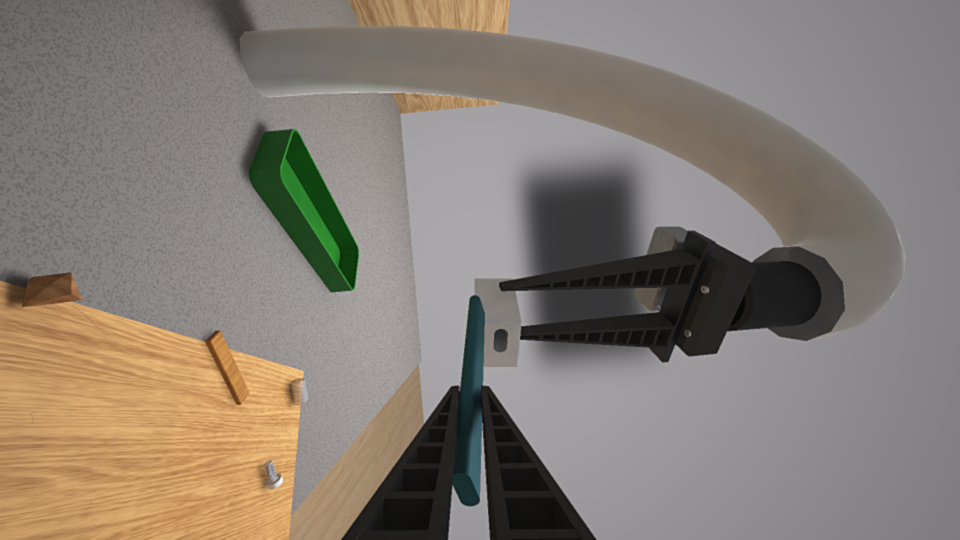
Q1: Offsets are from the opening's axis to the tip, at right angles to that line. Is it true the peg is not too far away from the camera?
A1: Yes
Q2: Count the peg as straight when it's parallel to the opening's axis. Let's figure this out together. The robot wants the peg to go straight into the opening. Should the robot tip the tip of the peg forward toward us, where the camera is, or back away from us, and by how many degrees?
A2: Forward toward us, 3 degrees.
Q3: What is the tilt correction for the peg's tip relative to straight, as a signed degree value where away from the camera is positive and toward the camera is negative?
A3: -3°
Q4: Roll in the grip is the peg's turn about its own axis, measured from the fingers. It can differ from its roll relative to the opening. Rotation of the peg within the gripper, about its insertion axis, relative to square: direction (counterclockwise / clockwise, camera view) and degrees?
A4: counterclockwise, 17°
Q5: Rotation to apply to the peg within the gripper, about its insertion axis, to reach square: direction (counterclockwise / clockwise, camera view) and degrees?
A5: clockwise, 17°
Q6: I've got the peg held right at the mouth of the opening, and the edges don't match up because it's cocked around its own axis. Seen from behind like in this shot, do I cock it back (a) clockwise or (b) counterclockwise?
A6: a
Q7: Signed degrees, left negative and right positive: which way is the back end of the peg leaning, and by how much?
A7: -2°
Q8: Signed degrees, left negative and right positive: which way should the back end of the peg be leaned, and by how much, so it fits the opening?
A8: +2°
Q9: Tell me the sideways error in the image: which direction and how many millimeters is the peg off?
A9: Left, 11 mm
